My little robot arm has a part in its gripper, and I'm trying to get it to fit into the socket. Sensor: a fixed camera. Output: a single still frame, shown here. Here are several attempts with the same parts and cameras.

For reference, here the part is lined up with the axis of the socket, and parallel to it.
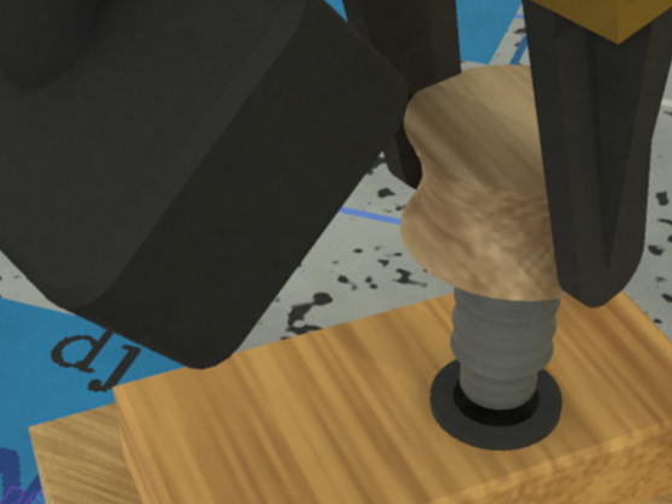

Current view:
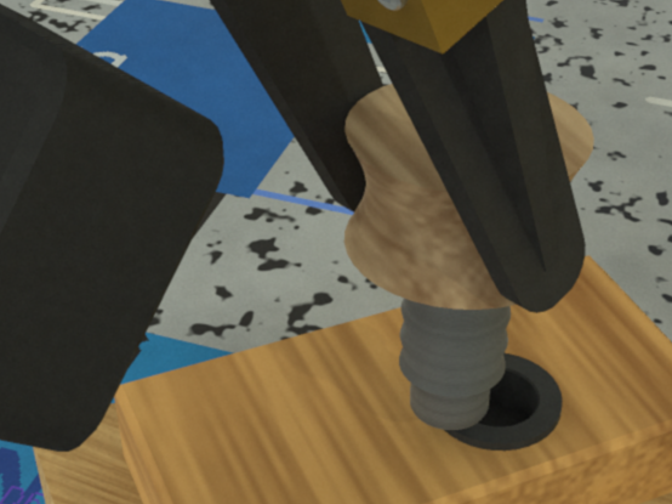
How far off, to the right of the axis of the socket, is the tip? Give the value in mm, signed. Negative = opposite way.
-9
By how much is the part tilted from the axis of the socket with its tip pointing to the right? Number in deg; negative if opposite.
0
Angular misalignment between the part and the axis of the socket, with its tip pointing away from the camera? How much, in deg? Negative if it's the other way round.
-3
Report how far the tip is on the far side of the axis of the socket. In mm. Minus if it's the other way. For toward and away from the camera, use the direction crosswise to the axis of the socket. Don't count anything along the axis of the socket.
-8
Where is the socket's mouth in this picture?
(496, 395)
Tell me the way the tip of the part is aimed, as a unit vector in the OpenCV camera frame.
[-0.05, 0.81, 0.59]

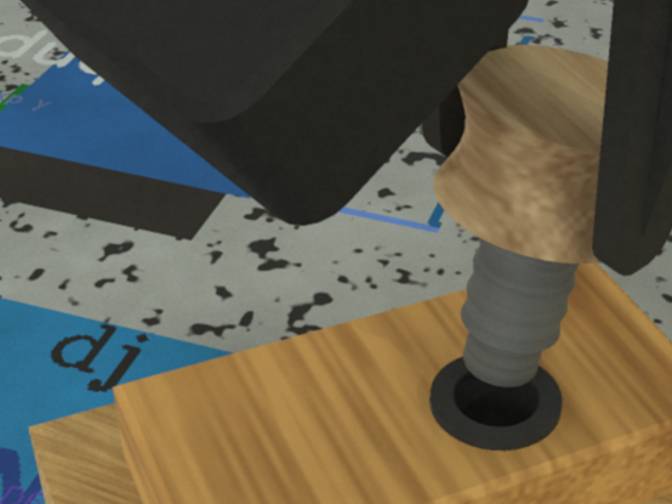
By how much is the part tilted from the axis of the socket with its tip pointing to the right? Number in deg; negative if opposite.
-7
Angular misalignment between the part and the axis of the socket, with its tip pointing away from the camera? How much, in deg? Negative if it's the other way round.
-6
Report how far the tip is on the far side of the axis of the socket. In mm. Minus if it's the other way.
5
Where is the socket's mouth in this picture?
(496, 395)
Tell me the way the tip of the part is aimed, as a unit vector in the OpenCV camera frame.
[-0.18, 0.81, 0.56]

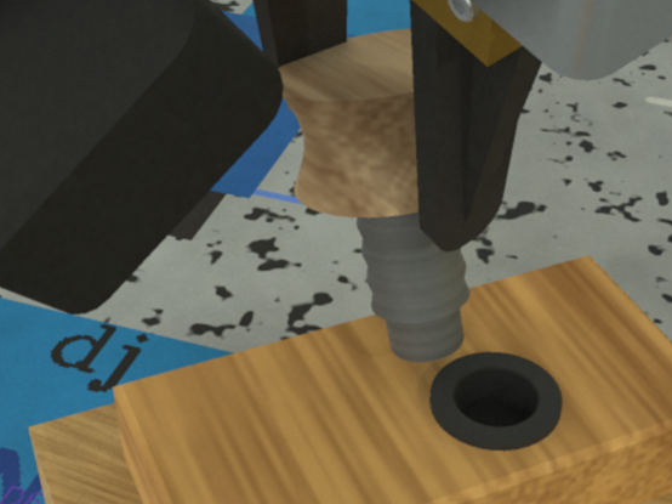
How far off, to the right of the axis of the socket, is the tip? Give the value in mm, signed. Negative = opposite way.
-14
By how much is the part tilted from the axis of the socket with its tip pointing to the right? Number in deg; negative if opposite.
11
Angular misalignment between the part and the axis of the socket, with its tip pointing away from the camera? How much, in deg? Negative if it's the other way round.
-11
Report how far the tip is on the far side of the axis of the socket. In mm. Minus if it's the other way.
9
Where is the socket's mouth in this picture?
(496, 395)
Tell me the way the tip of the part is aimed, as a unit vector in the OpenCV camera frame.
[0.14, 0.88, 0.46]

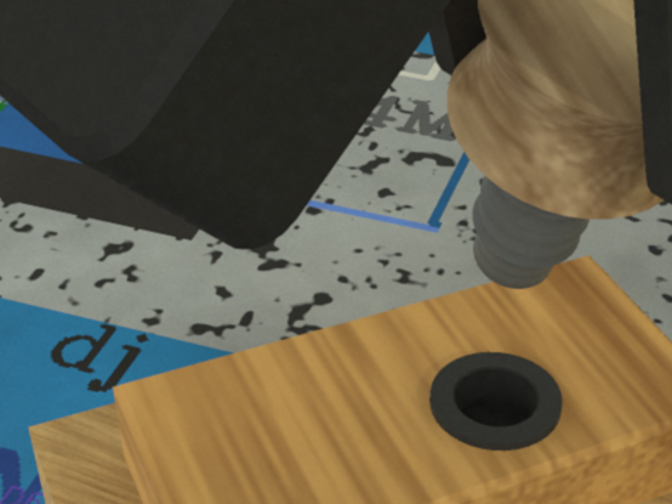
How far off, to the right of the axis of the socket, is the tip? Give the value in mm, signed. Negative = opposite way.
0
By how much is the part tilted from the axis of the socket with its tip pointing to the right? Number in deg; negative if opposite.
-11
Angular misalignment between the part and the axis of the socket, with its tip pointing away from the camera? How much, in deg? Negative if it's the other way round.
15
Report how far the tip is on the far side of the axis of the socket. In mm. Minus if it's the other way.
4
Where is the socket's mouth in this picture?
(496, 395)
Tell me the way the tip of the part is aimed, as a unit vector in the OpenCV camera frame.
[-0.19, 0.56, 0.81]

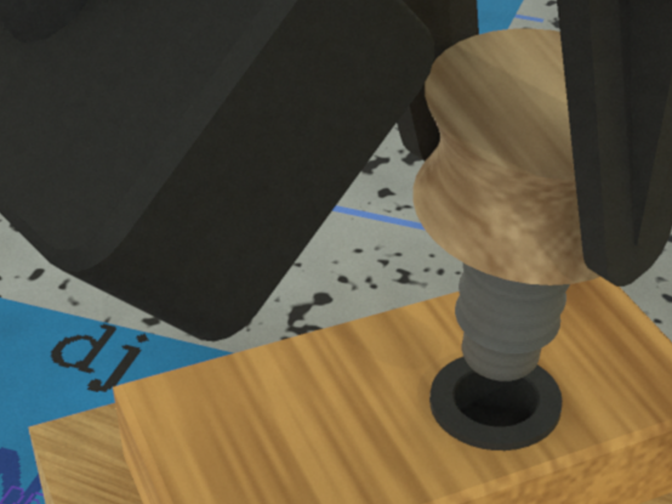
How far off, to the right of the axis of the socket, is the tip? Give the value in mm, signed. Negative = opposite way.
0
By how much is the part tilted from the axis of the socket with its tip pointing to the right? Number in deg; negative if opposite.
-4
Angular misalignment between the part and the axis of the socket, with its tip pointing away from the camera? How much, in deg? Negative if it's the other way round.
5
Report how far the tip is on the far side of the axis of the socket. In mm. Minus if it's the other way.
-1
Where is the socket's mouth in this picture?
(496, 395)
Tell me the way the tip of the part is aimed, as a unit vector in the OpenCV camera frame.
[-0.10, 0.71, 0.70]

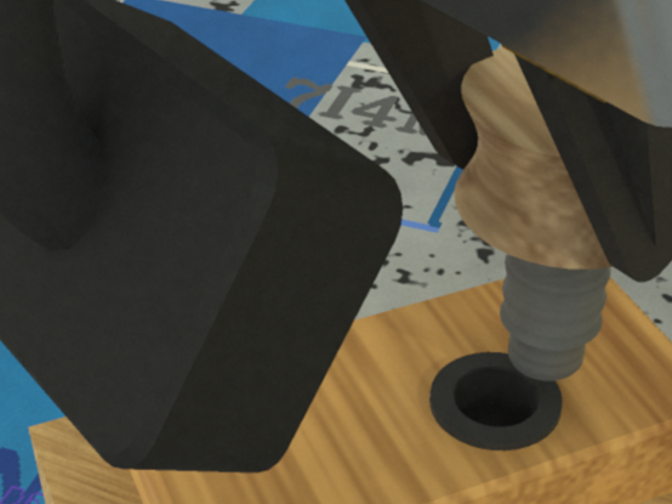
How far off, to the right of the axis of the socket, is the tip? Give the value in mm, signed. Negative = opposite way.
8
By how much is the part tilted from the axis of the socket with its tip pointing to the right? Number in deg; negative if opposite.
0
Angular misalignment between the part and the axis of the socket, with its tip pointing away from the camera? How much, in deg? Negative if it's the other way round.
0
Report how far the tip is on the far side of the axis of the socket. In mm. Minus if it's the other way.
7
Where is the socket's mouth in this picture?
(496, 395)
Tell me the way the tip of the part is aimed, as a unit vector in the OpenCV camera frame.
[-0.04, 0.77, 0.63]
